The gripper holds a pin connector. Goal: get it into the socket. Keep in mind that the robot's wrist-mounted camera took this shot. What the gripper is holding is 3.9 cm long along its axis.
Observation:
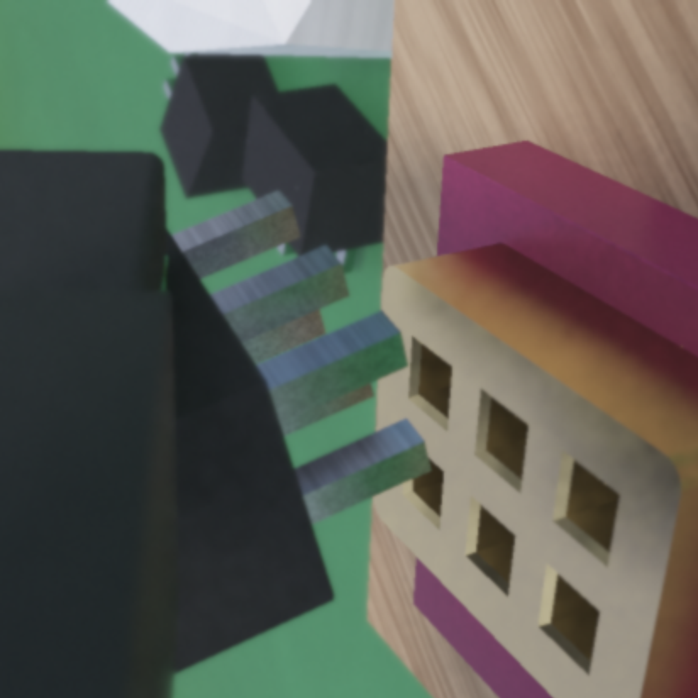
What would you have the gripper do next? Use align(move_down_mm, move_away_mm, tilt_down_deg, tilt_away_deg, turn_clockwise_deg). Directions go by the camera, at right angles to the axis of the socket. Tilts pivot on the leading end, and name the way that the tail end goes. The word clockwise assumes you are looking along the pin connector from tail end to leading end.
align(18.8, -0.4, -9, -15, -4)
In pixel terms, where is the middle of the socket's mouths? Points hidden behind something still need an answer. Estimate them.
(494, 494)
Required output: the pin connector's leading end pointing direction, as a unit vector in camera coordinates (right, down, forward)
[0.91, -0.40, 0.12]
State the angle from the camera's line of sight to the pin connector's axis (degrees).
77.7 deg
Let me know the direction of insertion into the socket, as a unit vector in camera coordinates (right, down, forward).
[0.90, -0.23, 0.37]
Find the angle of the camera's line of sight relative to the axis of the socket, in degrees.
59.0 deg
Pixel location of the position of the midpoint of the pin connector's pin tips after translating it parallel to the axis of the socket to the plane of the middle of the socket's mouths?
(439, 302)
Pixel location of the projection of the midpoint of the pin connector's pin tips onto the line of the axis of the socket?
(406, 521)
